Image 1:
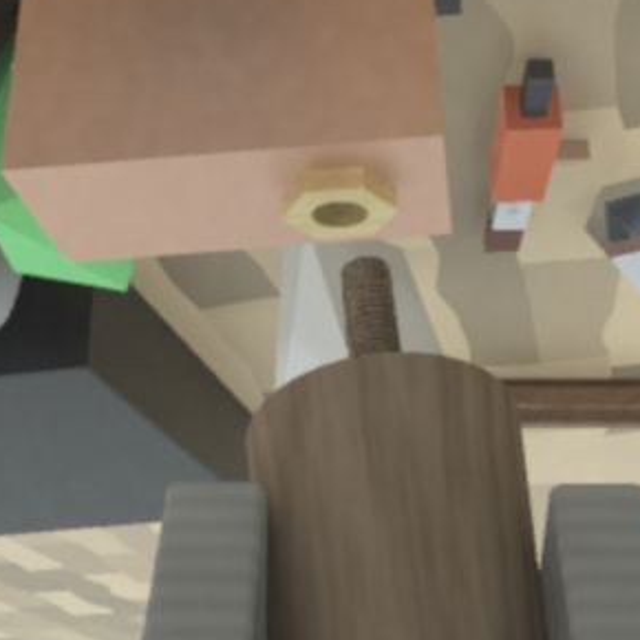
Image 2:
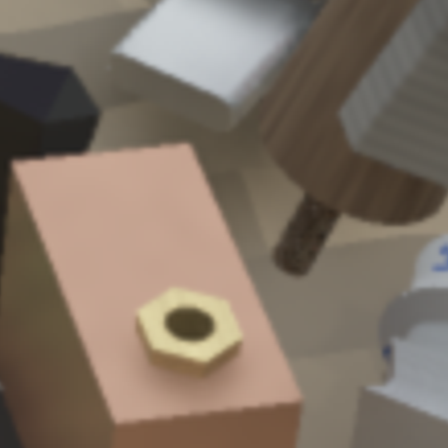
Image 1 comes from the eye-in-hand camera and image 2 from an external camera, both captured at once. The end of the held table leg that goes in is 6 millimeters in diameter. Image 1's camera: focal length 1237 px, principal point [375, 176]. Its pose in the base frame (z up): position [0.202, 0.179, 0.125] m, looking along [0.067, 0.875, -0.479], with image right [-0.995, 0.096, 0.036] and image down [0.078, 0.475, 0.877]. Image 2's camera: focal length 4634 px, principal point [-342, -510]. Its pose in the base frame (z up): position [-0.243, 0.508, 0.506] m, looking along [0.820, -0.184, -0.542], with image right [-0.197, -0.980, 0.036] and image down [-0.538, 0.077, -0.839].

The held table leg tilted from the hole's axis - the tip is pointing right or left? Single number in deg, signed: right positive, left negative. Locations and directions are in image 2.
-16

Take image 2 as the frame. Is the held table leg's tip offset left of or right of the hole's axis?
right

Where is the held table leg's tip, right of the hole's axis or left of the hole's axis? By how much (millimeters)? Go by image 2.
right, 12.7 mm
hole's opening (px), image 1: [339, 214]
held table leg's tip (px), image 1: [365, 271]
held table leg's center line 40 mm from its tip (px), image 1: [402, 596]
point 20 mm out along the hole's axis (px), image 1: [343, 360]
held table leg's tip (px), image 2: [289, 262]
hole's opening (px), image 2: [189, 324]
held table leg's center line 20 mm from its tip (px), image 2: [346, 162]
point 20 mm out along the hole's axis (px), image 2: [203, 218]
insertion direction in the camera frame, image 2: [-0.04, 0.84, 0.54]
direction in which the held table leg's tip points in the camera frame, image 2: [-0.32, 0.78, 0.54]
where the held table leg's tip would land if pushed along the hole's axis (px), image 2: [279, 334]
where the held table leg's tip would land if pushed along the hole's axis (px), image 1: [361, 167]

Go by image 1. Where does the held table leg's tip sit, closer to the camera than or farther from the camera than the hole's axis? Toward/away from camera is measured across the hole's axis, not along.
closer

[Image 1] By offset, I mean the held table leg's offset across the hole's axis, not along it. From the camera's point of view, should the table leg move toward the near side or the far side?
Toward the far side.
